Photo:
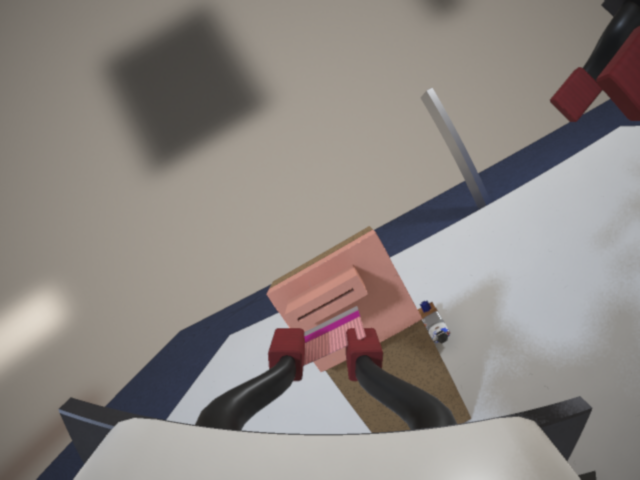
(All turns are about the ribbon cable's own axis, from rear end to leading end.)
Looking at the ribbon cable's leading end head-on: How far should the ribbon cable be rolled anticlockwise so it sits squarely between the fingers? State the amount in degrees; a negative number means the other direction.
29
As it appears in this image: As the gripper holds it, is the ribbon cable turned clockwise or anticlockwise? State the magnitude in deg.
Anticlockwise, 29 deg
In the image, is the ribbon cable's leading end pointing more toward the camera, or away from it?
Away
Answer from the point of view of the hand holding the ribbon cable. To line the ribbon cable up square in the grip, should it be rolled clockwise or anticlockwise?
Clockwise
